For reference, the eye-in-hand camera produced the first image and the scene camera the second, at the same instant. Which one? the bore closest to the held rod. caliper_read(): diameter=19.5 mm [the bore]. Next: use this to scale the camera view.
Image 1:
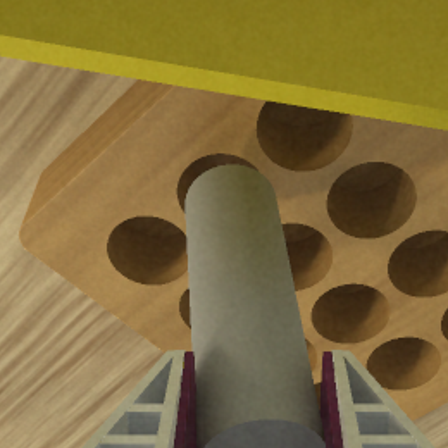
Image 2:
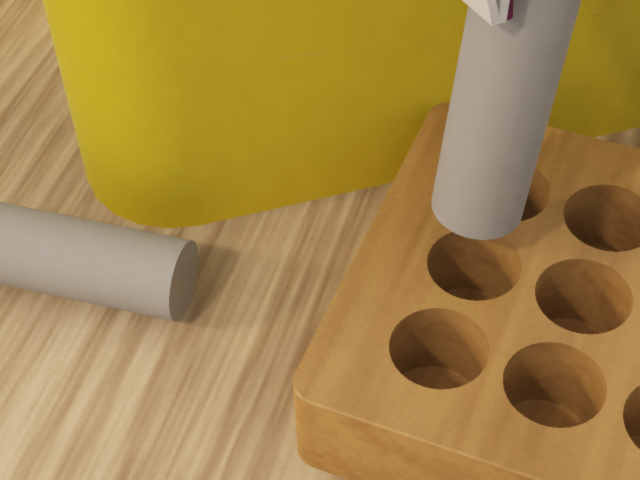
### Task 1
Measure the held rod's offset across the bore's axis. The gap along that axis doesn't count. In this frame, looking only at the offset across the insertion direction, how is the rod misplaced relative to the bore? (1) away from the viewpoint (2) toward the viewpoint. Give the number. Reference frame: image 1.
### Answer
2
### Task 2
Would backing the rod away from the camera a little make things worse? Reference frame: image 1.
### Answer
No
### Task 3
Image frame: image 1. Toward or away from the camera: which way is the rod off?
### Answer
Toward the camera
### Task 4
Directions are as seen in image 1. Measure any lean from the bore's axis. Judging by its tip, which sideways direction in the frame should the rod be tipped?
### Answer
Right
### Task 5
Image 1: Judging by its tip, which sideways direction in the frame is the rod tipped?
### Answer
Left
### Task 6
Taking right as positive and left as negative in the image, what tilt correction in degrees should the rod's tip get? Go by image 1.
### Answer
5°
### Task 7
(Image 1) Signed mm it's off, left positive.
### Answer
-1.9 mm
